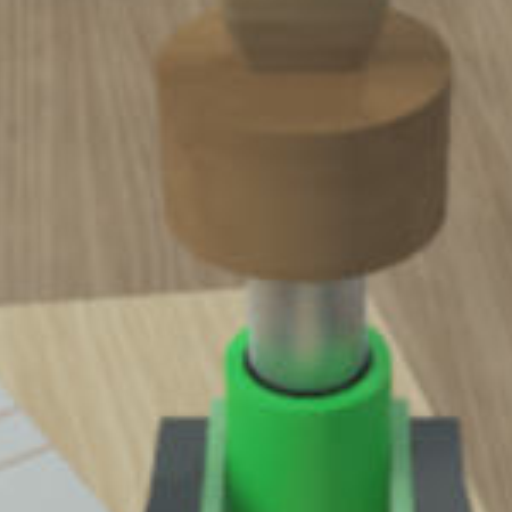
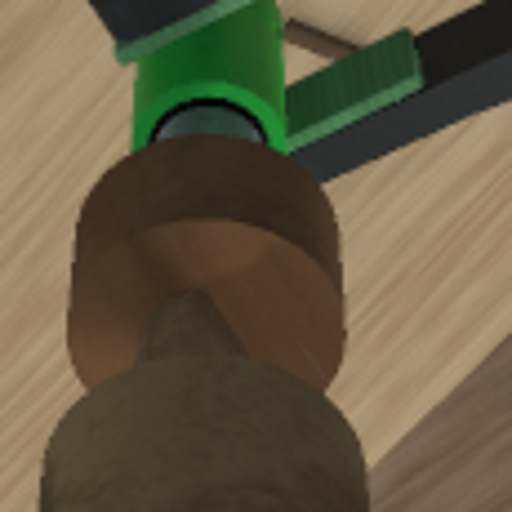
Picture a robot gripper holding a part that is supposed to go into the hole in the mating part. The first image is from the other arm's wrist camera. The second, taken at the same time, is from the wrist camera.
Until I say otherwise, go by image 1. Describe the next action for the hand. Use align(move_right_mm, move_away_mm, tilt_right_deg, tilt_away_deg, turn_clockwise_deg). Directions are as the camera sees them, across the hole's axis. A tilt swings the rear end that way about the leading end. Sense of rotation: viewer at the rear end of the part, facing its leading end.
align(0.0, 0.0, 0, 0, 0)
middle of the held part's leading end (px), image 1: x=307, y=356
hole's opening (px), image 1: x=307, y=358
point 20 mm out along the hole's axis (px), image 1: x=305, y=159
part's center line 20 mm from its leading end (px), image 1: x=305, y=158
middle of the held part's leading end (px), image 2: x=208, y=150
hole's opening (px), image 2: x=208, y=149
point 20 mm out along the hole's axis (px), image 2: x=207, y=273
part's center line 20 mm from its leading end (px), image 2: x=207, y=274
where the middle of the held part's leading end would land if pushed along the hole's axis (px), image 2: x=208, y=149
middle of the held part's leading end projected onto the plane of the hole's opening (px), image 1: x=307, y=358
